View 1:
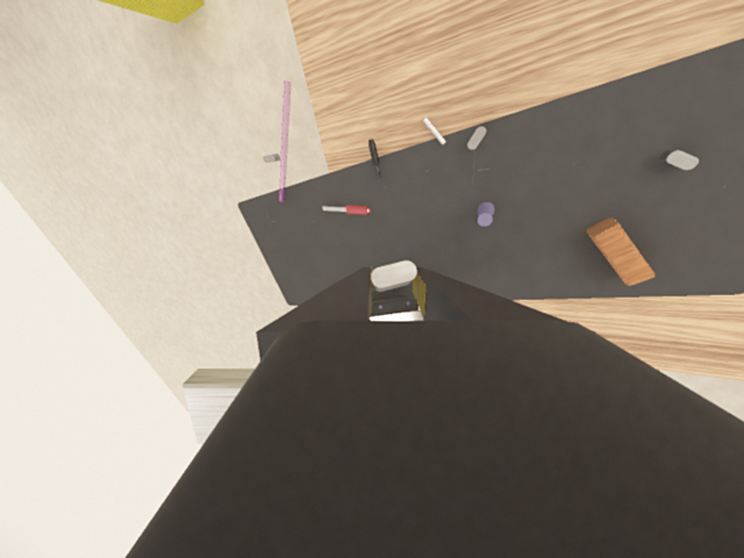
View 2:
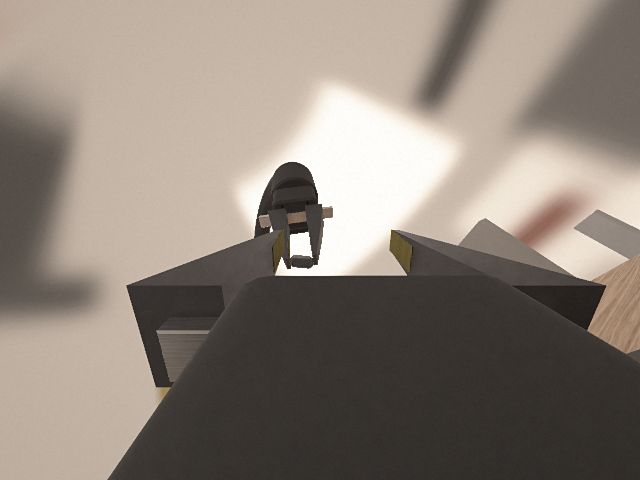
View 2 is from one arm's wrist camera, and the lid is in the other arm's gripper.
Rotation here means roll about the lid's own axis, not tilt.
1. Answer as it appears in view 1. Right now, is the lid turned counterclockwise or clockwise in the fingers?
counterclockwise
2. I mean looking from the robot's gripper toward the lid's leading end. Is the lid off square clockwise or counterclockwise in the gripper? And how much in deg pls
15° counterclockwise
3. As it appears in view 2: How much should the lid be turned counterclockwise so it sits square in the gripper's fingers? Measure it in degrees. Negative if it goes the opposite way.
15
